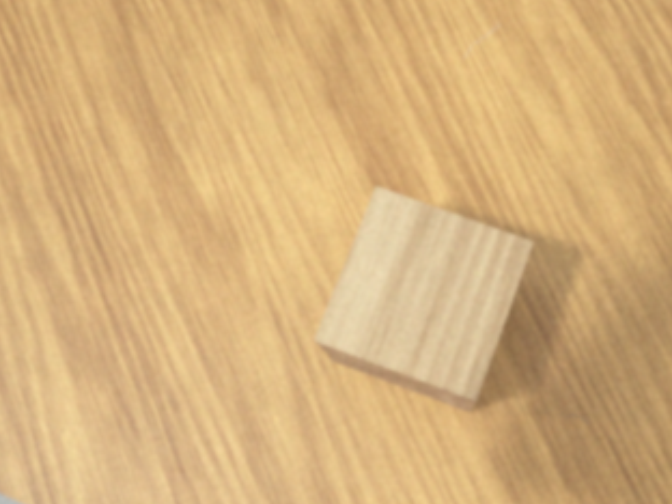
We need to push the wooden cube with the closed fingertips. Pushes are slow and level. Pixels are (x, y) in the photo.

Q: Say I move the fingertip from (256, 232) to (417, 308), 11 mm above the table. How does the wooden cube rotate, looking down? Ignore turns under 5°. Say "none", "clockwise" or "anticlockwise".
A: none
